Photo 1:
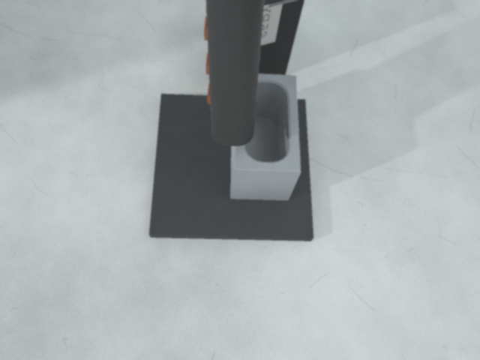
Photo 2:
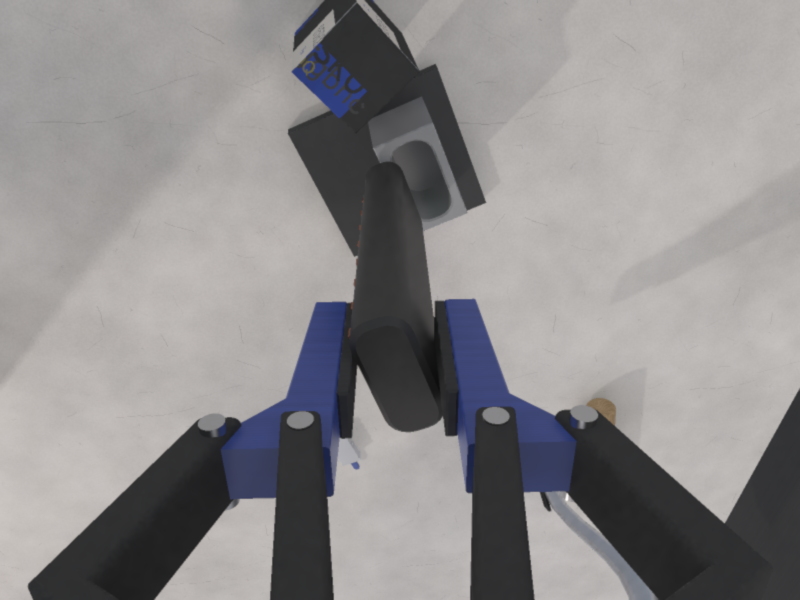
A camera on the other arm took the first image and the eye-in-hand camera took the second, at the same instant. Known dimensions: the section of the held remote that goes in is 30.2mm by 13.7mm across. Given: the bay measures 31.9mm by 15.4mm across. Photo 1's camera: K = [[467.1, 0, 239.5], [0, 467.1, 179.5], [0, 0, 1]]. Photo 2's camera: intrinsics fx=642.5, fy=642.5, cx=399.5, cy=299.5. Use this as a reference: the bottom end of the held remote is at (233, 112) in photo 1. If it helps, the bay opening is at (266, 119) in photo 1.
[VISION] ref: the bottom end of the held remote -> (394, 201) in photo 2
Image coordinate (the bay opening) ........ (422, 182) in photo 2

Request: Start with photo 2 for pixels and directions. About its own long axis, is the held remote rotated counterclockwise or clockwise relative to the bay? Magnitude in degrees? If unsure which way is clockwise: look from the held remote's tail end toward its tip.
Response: clockwise, 2 degrees
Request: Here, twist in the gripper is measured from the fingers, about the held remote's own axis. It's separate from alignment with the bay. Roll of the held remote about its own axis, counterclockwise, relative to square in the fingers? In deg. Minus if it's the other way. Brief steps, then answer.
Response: Across its tip, its midline runs from (380, 206) to (408, 195)
Square in the fingers, that would run from (379, 201) to (409, 200)
So it's rolled about 20° counterclockwise
Final answer: 20
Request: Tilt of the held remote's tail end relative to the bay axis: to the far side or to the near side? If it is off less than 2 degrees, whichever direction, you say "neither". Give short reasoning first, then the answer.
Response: Tip at (394, 201)
50 mm back along its center line: (395, 260)
If it were straight, that would be at (411, 278)
The difference has a component of 20.9 px to the near side
At about 2.84 px/mm, that's 20.9 / 2.84 = 7.4 mm
Its tail end leans asin(7.4 / 50) = 9° that way, so its tip points to the far side
Final answer: near side
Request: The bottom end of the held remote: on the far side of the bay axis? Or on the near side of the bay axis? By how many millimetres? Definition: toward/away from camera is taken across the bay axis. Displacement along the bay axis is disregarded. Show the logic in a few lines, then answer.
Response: Photo 2: tip at (394, 201), bay at (422, 182)
Photo 1: tip at (233, 112), bay at (266, 119)
Let g be the gap along the axis, d the offset away from photo 2's camera, and s the offset to the right in photo 2
s ≈ -11.6 mm
In photo 2 it looks 3.1 mm out along the axis: 0.45 g + 0.89 d + 0.05 s = 3.1
In photo 1 it looks -0.1 mm out along the axis: 0.52 g - 0.85 d + 0.06 s = -0.1
Solving: g = 4.3 mm, d = 1.9 mm
Final answer: far side, 1.9 mm
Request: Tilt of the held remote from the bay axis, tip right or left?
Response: right
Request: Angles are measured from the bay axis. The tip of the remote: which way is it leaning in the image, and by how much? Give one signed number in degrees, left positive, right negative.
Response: -3°
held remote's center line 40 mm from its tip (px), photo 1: (235, 13)
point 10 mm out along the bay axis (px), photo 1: (270, 104)
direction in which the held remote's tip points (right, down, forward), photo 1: [-0.02, 0.53, 0.85]
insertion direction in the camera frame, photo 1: [-0.06, 0.39, 0.92]
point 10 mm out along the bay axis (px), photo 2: (426, 194)
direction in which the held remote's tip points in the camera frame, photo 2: [-0.02, -0.48, 0.88]
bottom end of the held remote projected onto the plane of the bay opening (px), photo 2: (393, 195)
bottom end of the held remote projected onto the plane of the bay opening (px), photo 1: (233, 119)
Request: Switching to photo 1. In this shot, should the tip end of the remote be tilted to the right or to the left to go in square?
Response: It should be tilted to the left.
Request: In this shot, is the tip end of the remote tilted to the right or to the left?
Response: It's tilted to the right.
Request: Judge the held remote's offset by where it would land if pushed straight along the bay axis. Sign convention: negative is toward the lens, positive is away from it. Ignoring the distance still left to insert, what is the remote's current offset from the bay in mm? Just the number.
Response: -2.0
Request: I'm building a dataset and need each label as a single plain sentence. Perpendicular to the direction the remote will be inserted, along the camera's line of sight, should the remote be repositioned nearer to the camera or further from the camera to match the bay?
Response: It should be repositioned further from the camera.
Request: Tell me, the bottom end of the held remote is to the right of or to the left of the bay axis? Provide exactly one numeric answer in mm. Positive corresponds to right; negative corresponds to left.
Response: -11.6
